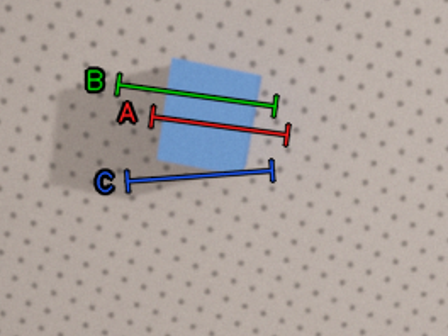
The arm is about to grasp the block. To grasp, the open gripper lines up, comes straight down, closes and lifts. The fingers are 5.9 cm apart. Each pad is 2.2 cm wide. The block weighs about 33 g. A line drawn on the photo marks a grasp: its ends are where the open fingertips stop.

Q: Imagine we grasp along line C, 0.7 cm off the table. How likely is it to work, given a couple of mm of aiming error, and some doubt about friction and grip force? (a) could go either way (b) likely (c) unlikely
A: c
